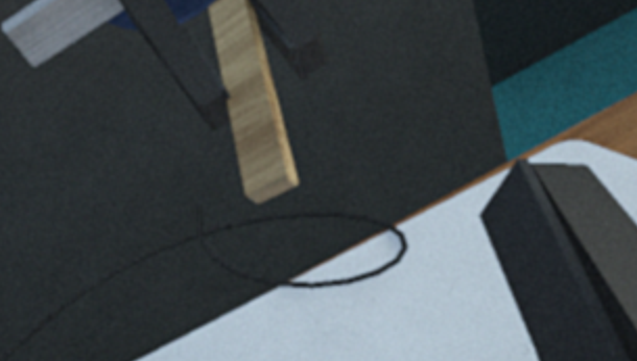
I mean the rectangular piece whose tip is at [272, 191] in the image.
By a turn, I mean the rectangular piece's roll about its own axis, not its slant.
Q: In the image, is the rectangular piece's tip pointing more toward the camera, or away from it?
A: toward
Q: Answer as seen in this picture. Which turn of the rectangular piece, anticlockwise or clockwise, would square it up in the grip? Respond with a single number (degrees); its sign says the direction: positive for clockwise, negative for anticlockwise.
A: +15
